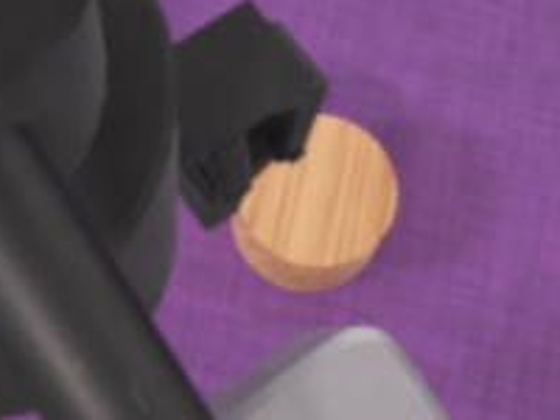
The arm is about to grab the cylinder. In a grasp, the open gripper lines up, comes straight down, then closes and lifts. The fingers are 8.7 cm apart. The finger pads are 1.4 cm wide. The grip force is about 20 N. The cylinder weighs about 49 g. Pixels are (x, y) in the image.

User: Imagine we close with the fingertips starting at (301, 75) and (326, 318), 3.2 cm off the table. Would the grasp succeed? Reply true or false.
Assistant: true
